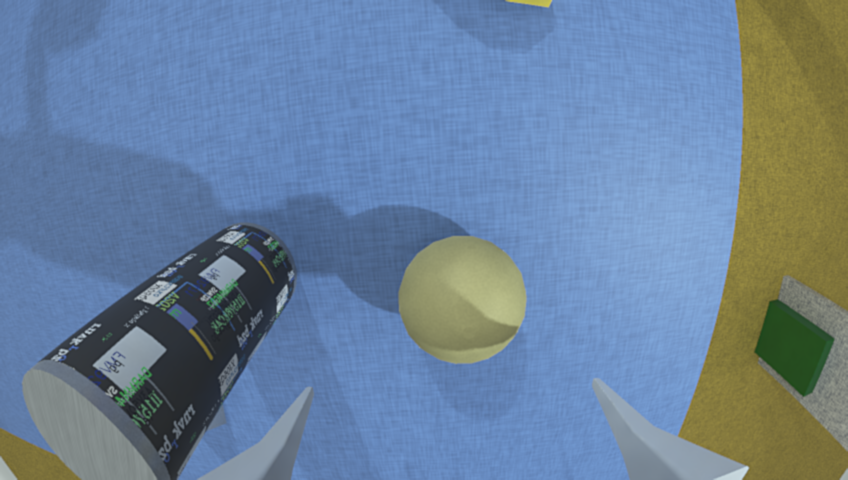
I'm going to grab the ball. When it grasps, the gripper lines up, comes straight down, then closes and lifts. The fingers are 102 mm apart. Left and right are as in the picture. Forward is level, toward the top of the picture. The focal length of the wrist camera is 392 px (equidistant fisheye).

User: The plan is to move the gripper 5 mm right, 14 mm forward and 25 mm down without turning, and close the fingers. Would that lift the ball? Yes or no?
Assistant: No

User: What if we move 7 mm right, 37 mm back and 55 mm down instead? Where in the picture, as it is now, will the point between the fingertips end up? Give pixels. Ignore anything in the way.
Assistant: [459, 379]

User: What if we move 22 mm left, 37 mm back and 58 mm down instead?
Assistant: [404, 375]
